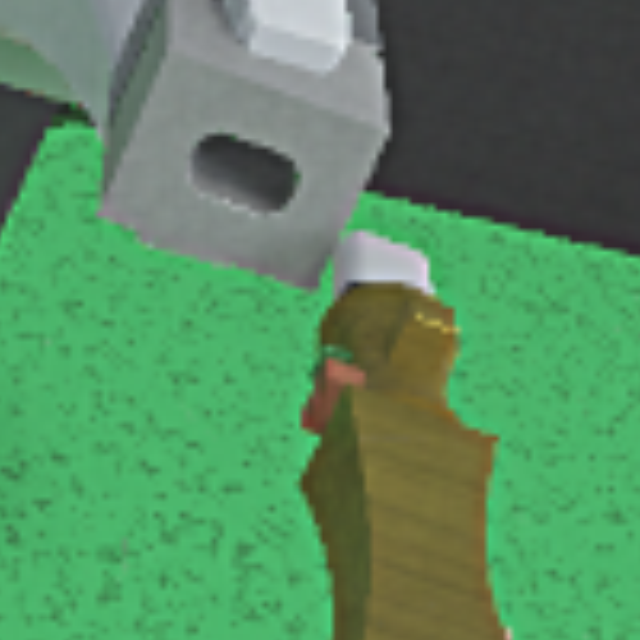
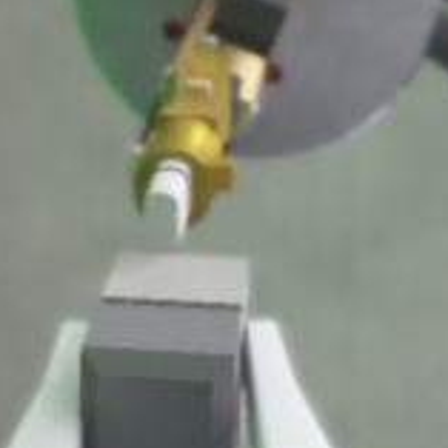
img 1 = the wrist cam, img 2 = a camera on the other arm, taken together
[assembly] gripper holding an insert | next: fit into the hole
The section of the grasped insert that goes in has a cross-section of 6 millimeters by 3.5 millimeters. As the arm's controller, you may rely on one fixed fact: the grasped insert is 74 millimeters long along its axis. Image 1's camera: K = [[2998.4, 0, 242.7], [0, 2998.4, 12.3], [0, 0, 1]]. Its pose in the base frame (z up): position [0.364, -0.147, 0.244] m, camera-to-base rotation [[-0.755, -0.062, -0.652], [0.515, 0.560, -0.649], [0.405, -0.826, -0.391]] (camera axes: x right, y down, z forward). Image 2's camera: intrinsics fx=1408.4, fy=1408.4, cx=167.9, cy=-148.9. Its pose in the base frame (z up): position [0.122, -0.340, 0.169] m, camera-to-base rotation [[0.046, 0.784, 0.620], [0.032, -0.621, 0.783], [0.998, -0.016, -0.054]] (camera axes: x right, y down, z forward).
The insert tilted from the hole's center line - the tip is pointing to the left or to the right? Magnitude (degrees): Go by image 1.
0°
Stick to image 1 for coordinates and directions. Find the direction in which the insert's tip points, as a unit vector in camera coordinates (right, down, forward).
[0.00, -0.38, 0.93]
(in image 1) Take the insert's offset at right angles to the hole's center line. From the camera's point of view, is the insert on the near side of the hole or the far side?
The far side.
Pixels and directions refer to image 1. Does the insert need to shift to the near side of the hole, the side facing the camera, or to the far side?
near
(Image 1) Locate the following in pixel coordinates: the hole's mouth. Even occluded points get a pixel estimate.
x=242, y=174
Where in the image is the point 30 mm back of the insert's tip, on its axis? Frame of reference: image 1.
x=403, y=516
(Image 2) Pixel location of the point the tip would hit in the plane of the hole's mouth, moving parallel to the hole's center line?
x=160, y=224
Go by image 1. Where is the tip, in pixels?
x=379, y=263
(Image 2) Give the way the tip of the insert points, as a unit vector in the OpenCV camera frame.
[-0.10, 0.05, -0.99]
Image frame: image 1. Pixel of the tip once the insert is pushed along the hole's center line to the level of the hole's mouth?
x=379, y=258
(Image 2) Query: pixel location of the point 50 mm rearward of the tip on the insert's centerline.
x=203, y=103
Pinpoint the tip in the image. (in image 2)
x=161, y=222
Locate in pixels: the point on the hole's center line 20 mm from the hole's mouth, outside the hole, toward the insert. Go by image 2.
x=199, y=260
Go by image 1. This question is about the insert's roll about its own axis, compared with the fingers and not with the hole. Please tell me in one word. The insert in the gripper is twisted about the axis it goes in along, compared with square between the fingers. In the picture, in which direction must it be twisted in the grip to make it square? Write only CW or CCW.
CCW
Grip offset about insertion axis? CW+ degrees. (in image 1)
+22°
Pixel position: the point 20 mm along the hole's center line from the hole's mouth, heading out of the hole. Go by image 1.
x=242, y=325
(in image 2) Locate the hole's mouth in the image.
x=182, y=331
